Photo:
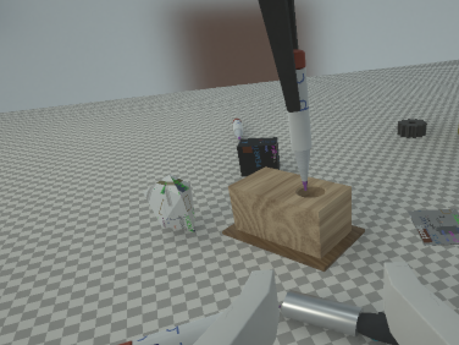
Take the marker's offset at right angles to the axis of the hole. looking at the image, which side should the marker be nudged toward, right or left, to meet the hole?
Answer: right
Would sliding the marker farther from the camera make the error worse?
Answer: No
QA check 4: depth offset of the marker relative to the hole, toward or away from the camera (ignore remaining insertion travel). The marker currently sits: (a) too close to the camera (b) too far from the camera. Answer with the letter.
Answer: a
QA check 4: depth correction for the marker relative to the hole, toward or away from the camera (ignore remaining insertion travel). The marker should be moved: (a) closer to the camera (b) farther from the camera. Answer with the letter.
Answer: b
